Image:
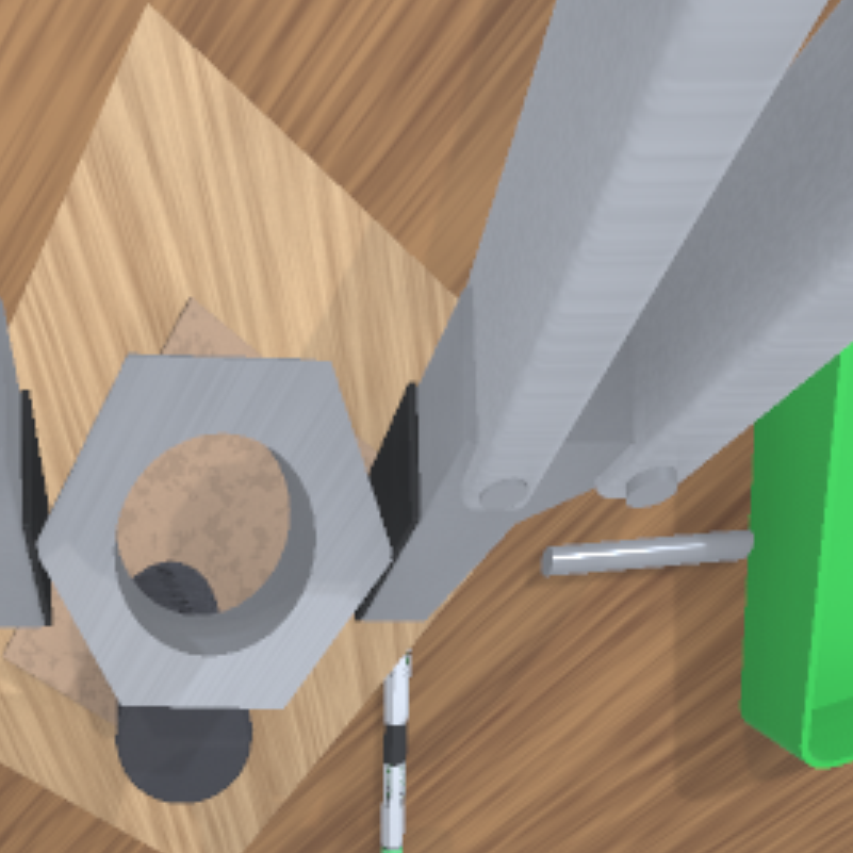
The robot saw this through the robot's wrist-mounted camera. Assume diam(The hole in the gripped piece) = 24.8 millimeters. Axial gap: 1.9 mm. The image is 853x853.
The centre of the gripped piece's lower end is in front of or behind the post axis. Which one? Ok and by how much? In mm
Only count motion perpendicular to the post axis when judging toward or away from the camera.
33 mm in front
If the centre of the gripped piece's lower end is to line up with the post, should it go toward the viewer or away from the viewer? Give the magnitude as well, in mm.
33 mm away
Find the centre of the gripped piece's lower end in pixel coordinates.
(202, 523)
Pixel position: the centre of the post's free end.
(184, 744)
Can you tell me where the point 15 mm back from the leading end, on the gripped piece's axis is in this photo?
(211, 544)
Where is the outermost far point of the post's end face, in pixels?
(195, 801)
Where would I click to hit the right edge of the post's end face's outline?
(247, 730)
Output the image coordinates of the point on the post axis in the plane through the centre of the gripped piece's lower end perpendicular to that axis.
(184, 748)
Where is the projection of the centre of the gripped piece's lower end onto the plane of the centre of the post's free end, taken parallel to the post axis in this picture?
(201, 521)
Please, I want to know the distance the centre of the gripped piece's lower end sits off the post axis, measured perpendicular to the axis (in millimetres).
34
